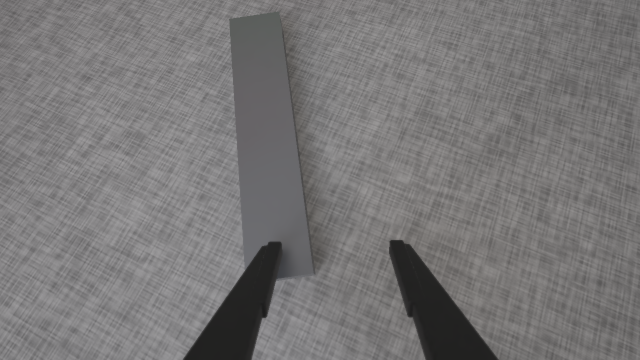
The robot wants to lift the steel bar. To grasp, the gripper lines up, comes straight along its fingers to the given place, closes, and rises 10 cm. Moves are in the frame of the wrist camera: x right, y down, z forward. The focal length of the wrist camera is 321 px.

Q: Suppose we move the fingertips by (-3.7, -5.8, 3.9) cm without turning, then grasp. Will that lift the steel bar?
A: Yes.
